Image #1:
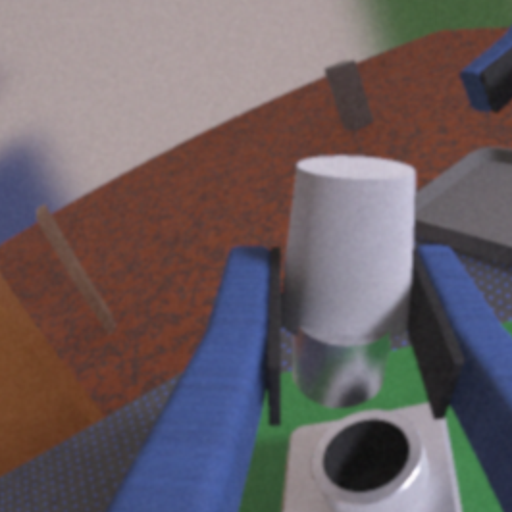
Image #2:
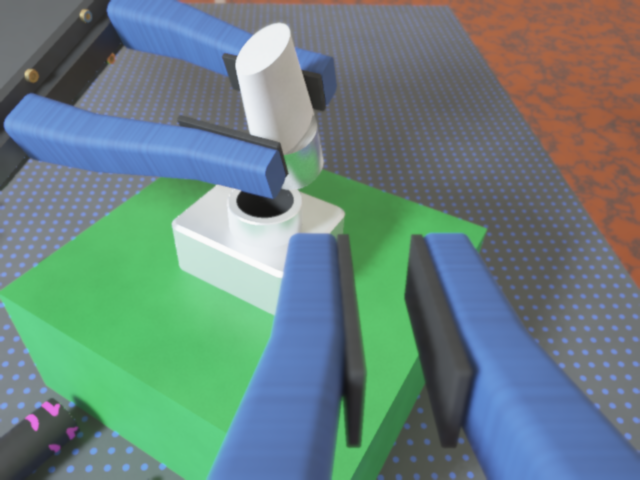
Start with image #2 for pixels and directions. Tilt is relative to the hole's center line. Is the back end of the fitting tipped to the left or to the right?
left
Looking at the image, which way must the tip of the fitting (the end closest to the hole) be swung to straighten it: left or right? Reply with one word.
left
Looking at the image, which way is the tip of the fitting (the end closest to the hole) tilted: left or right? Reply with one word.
right
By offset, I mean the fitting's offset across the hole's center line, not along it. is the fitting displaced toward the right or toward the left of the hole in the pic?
toward the right
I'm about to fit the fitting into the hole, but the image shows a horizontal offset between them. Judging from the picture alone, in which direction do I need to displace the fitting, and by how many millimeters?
Left, 11.2 mm.
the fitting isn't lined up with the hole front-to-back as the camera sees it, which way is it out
forward, toward the camera
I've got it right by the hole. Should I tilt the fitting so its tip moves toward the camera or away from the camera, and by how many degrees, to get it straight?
Tip toward the camera, 17.0°
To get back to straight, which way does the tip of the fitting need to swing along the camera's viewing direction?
Toward the camera
